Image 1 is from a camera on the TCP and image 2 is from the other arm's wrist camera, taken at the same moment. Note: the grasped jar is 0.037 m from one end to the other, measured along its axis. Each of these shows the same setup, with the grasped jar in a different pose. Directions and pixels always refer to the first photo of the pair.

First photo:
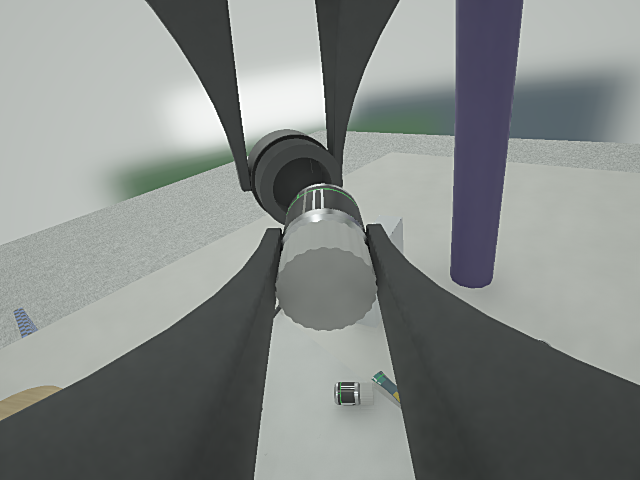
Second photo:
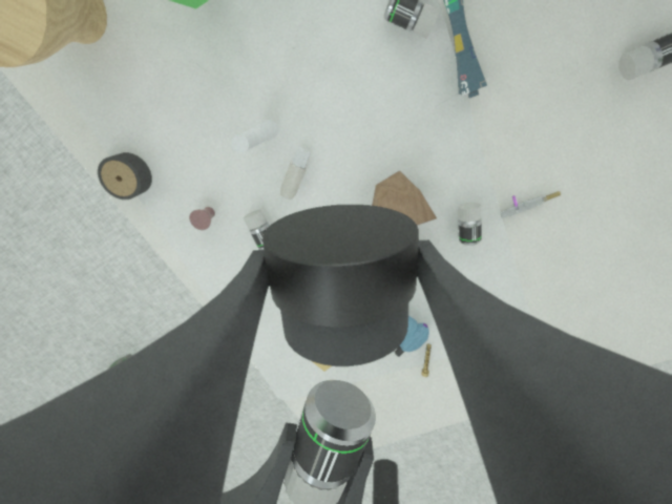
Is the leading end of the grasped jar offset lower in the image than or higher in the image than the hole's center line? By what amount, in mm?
Higher, 0.2 mm

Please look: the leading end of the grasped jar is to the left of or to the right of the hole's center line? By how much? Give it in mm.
Left, 2.0 mm

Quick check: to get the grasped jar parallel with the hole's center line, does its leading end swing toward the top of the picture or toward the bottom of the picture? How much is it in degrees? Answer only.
Down, 1°

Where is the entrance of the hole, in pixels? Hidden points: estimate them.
(303, 188)

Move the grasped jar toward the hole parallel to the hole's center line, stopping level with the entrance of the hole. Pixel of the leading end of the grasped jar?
(297, 188)

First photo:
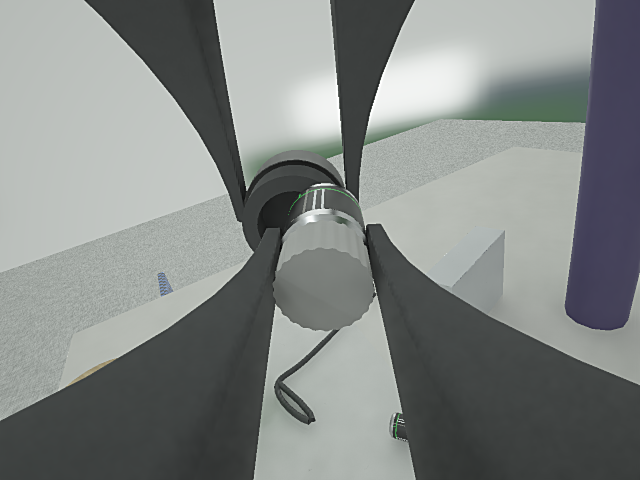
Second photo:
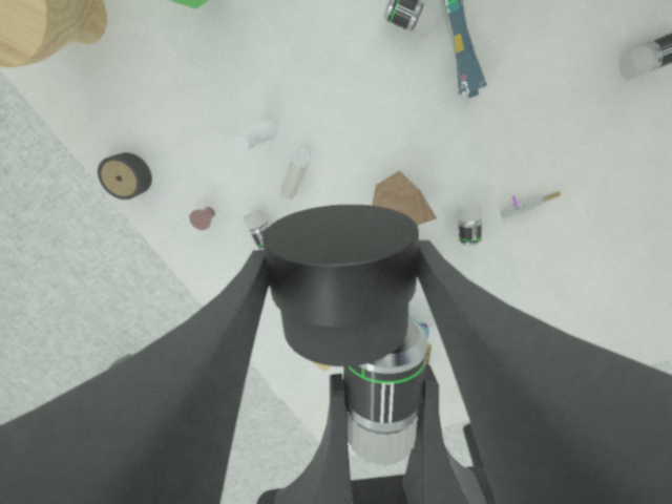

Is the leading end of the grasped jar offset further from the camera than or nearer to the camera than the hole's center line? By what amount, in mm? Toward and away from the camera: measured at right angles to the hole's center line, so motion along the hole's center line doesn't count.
Nearer, 4.4 mm

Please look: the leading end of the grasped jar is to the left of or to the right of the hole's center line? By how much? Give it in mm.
Right, 8.8 mm

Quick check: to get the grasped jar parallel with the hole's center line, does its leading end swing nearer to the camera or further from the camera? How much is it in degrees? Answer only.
0°

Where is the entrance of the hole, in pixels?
(294, 226)

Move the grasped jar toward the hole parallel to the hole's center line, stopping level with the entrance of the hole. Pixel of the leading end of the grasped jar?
(325, 214)

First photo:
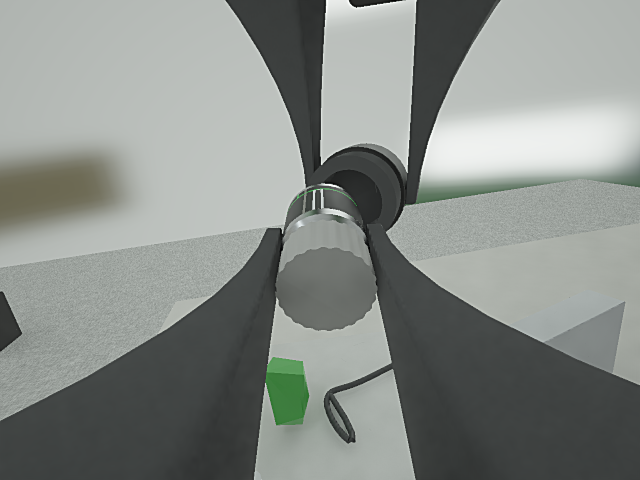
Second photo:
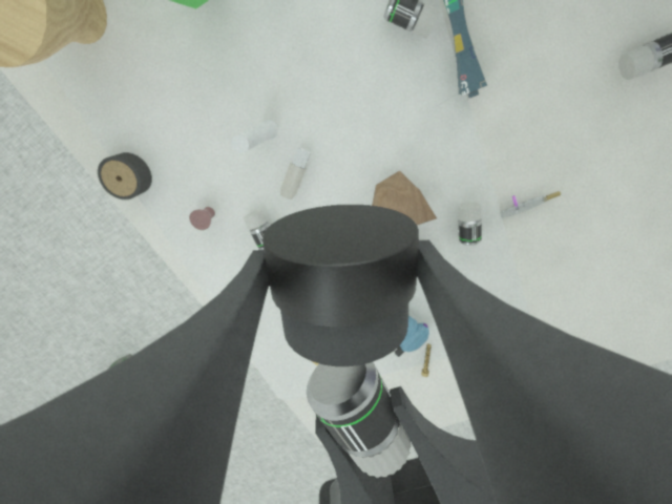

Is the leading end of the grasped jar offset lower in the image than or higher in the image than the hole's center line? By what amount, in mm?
Higher, 0.3 mm

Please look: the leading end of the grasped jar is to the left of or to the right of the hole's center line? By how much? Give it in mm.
Left, 3.0 mm

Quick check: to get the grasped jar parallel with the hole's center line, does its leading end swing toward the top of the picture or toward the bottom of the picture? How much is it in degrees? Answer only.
Down, 6°

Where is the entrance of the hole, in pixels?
(349, 203)

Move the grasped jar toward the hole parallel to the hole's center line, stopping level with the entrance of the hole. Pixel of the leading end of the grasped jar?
(340, 201)
